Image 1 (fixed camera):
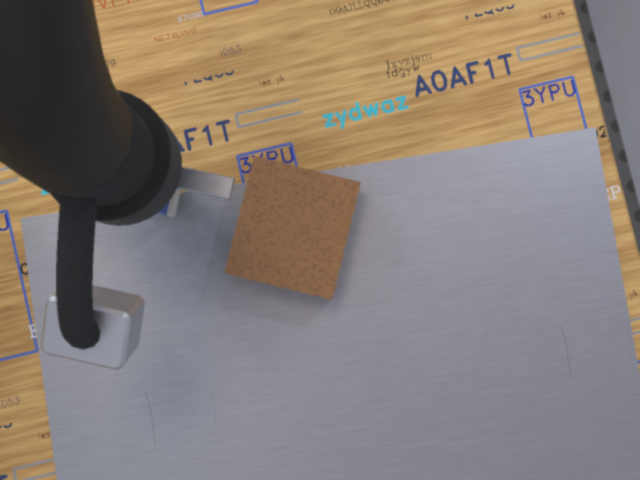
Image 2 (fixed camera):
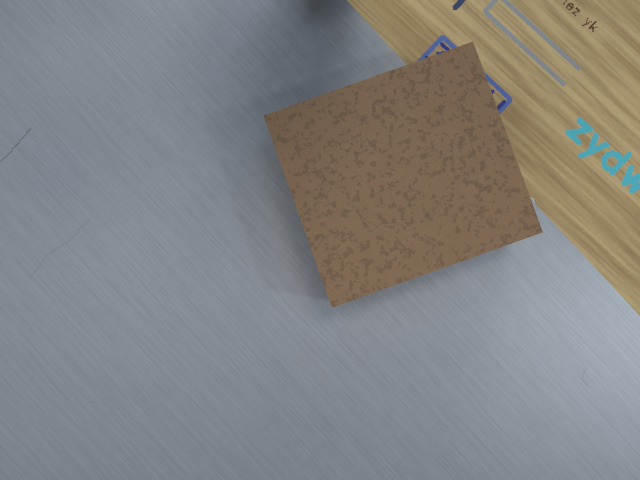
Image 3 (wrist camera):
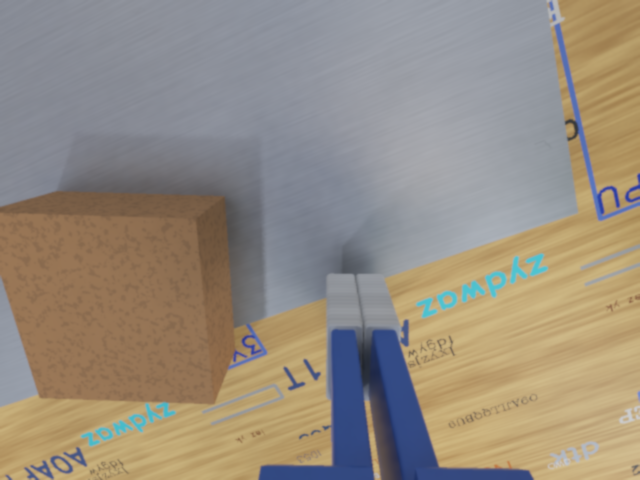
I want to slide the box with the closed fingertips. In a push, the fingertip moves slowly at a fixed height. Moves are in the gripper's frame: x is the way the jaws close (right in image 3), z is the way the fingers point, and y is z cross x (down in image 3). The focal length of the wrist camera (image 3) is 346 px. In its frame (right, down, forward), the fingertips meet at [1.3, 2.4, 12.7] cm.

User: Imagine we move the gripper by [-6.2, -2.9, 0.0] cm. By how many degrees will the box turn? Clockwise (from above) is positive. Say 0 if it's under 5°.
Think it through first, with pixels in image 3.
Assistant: The push goes from [354, 306] to [175, 231].
In image 3, it goes mostly left.
The center of mass is at [133, 295]. Projected to the push's height, it's at [139, 289].
The push's line passes above the center of mass.
Pushing left, above the center of mass, turns it counterclockwise.
Answer: -21

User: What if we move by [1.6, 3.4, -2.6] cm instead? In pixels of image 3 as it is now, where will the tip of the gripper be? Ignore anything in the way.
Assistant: [405, 439]

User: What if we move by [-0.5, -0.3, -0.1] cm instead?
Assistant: [341, 300]
